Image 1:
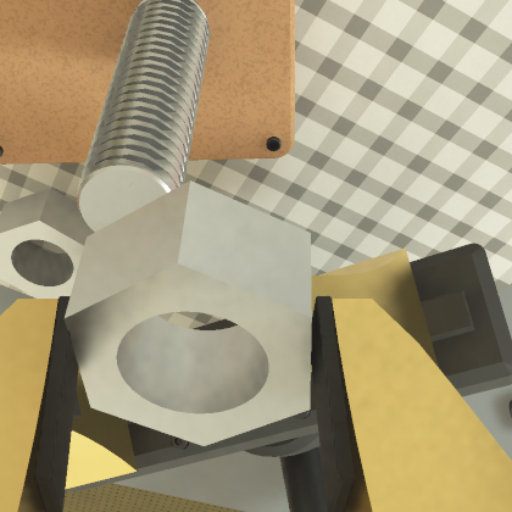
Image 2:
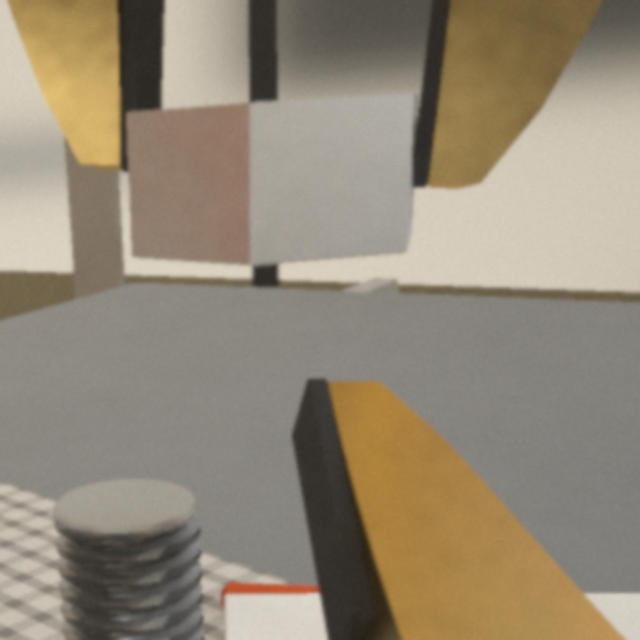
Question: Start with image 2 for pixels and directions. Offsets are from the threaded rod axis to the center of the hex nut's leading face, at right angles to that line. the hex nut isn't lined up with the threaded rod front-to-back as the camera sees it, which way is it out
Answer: back, away from the camera
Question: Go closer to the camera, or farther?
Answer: Closer.
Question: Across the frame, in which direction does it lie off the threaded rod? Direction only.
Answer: right
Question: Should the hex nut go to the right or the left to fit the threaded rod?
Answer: It should go to the left.
